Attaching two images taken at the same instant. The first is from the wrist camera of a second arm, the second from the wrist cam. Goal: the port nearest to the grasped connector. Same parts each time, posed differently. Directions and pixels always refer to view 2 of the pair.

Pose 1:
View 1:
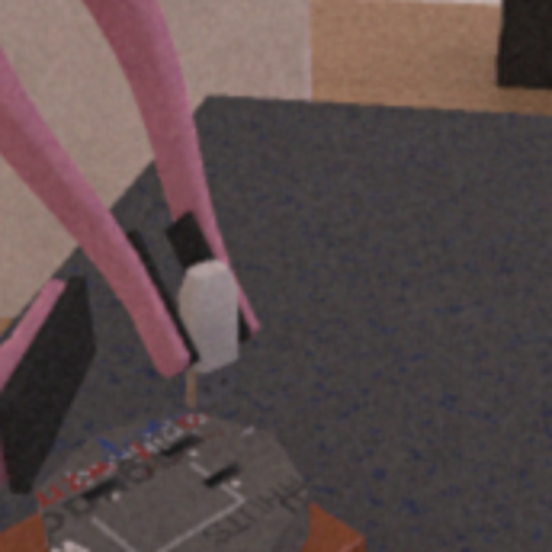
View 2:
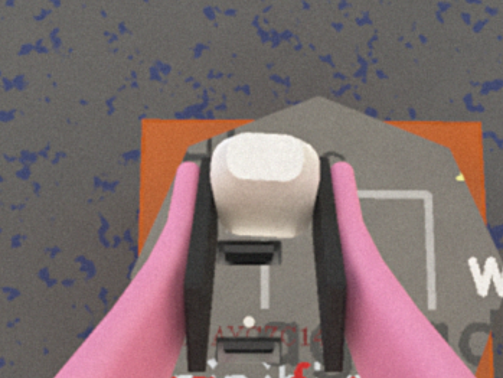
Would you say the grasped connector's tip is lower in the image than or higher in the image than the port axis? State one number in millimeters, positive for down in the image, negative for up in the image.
0.3
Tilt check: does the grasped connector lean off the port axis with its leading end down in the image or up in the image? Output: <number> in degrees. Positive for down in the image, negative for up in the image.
2
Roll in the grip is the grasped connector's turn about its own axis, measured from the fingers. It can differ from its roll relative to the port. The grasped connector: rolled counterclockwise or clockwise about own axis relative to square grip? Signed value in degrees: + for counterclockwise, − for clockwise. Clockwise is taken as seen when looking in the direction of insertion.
-3
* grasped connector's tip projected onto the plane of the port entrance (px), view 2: (261, 254)
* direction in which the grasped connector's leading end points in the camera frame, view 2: [0.00, 0.24, 0.97]
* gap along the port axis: 26.6 mm

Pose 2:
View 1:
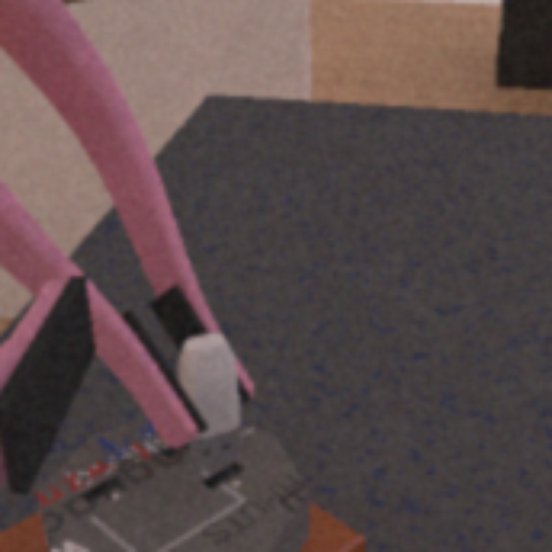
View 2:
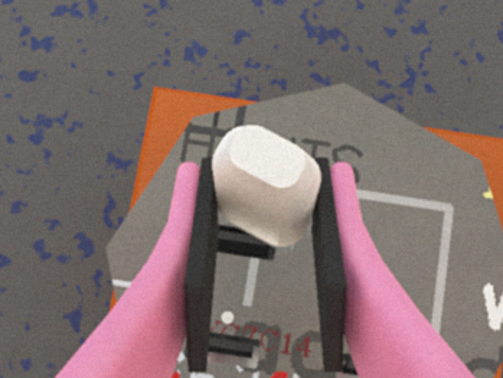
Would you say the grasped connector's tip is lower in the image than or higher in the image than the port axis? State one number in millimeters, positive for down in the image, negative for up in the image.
-0.8
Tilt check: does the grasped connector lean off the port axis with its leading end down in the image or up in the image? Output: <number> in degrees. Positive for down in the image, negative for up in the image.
0
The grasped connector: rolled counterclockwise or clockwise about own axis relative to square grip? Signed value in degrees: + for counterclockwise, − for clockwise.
-29
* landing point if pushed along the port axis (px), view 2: (263, 237)
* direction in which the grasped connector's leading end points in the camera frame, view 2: [-0.01, 0.24, 0.97]
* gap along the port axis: 7.8 mm

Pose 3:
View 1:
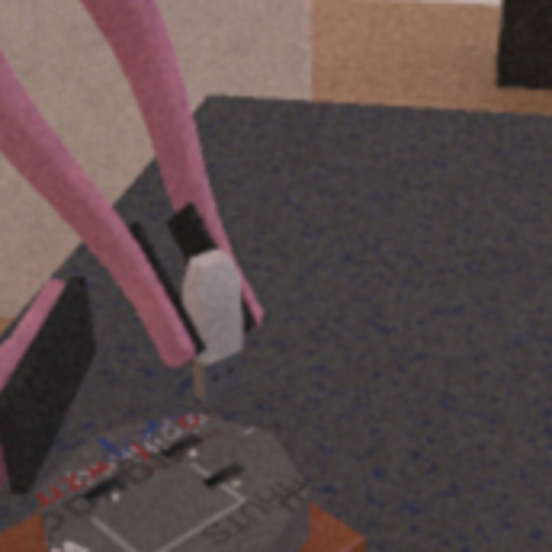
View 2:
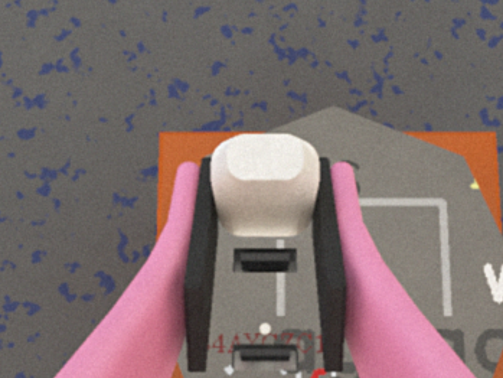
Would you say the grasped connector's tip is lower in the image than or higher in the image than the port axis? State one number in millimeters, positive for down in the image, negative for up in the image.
0.0
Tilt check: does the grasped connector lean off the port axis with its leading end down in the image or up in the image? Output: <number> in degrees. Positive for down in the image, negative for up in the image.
0
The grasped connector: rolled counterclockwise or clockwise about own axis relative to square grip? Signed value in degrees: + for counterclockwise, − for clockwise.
0
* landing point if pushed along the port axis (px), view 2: (265, 260)
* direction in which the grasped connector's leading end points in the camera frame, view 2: [0.00, 0.24, 0.97]
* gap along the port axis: 28.4 mm
